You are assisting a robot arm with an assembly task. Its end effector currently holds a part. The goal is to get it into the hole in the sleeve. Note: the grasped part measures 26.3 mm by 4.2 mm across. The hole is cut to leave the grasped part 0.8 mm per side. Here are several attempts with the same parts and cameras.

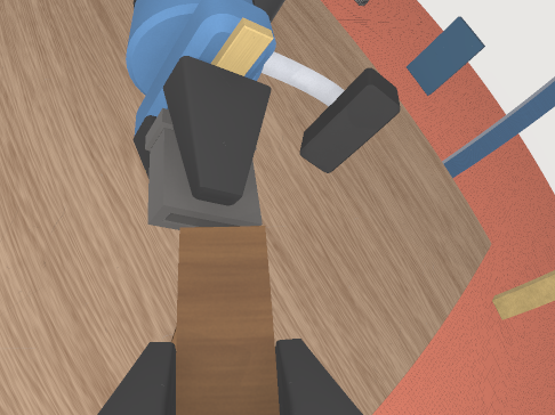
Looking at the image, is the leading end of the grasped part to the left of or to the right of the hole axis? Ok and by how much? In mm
Right, 5 mm
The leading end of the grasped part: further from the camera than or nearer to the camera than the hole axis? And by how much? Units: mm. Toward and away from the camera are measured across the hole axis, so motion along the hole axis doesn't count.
Nearer, 7 mm
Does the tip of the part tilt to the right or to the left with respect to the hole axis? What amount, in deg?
Right, 3°
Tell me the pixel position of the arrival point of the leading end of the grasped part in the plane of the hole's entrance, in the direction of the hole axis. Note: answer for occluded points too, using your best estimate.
(221, 213)

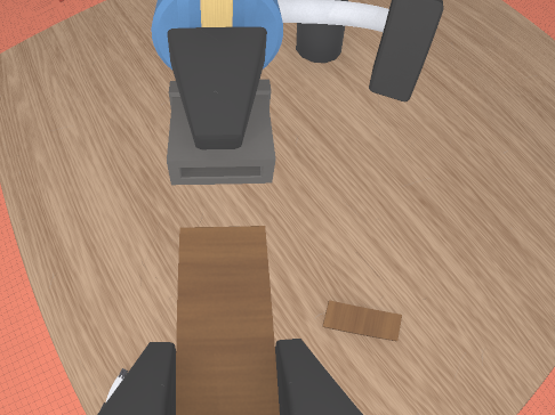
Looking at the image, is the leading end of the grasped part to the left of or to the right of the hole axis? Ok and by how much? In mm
0 mm
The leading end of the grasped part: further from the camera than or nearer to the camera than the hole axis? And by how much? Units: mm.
0 mm
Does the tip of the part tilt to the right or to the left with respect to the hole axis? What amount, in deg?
0°
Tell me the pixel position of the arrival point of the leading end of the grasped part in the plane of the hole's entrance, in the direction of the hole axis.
(221, 172)

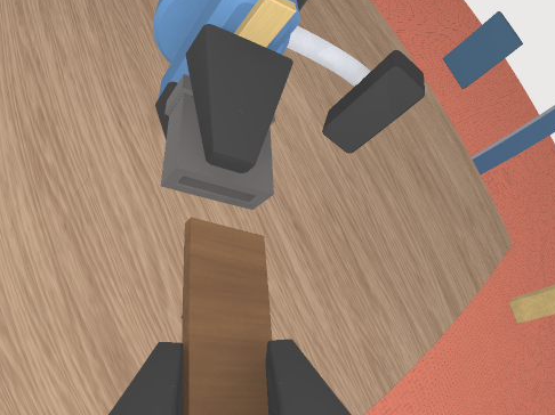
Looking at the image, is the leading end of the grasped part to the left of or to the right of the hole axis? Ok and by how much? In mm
Right, 3 mm
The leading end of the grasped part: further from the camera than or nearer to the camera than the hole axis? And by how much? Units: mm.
Nearer, 4 mm
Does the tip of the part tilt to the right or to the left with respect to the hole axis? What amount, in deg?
Left, 2°
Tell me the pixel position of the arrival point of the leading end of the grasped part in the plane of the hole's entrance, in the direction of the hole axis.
(226, 185)

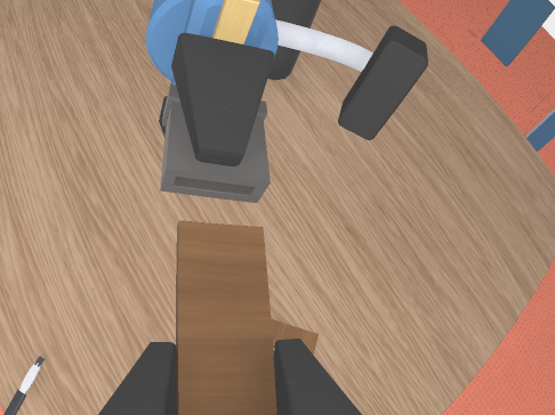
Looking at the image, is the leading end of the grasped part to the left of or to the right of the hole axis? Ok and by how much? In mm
Right, 2 mm
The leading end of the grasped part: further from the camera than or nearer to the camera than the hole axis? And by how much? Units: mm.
Nearer, 7 mm
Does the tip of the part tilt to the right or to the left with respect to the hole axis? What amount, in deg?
Left, 1°
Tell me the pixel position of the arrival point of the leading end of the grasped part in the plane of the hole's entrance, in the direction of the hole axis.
(219, 176)

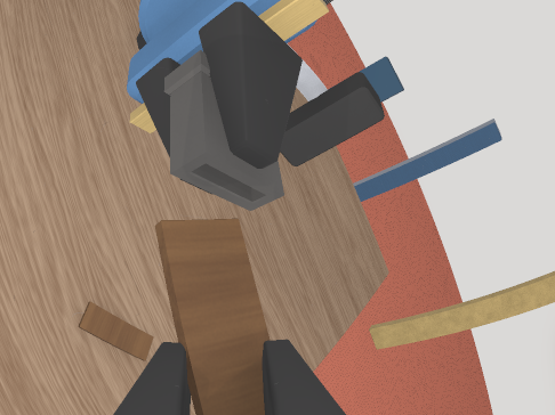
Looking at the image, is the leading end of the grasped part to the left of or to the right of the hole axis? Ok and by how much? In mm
Left, 10 mm
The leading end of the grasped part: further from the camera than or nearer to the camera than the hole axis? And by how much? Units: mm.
Further, 2 mm
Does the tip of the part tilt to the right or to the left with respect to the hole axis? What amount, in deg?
Left, 8°
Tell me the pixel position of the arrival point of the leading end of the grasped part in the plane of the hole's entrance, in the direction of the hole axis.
(197, 192)

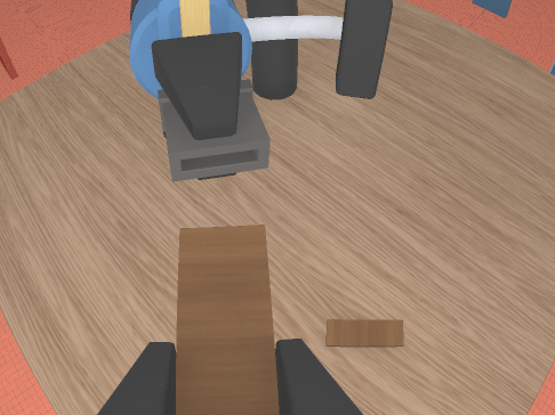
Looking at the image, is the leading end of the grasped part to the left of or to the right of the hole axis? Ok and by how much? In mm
Left, 5 mm
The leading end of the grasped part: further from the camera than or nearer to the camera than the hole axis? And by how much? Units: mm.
Further, 2 mm
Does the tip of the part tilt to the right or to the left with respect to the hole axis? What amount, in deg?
Right, 11°
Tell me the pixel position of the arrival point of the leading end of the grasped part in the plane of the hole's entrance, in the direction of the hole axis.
(208, 167)

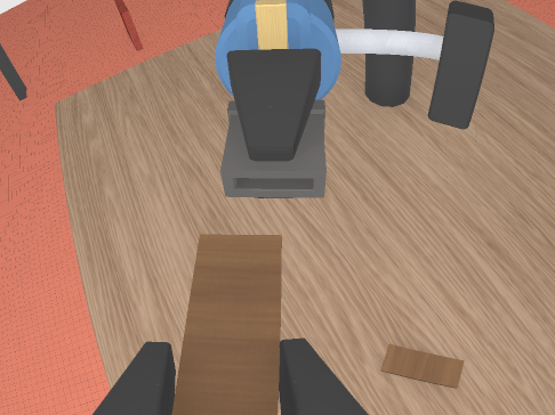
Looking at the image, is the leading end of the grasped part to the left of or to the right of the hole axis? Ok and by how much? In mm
Left, 9 mm
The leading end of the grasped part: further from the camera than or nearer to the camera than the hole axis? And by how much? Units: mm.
Further, 3 mm
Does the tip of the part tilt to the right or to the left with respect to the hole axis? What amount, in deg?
Left, 2°
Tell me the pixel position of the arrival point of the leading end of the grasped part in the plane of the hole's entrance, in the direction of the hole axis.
(246, 188)
